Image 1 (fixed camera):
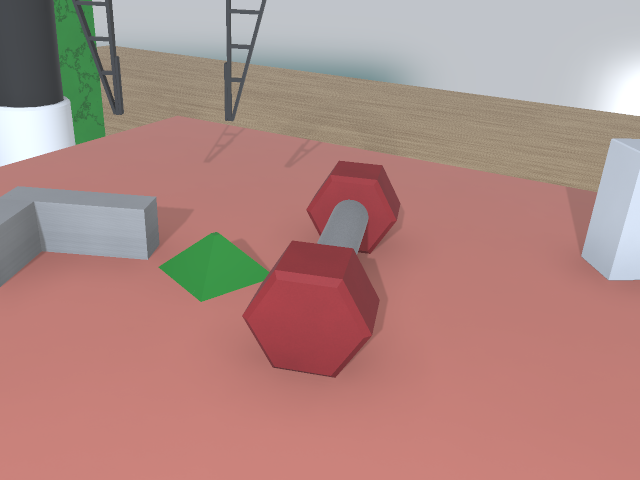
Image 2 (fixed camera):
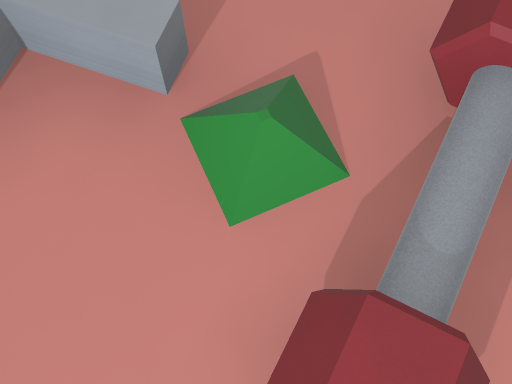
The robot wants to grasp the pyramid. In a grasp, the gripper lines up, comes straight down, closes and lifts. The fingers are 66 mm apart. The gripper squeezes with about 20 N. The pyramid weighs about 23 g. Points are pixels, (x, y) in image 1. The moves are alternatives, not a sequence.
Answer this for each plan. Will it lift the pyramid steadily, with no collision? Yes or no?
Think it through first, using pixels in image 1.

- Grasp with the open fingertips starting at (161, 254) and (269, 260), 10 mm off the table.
Way in: clear.
The fingers overlap it by 16 mm from their tips.
They meet a corner or a slope.
That's too steep for friction to hold.
Answer: No

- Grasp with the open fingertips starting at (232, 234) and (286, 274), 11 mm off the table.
Way in: clear.
Between the pads: nothing. They close 5 mm to the side of it.
Answer: No
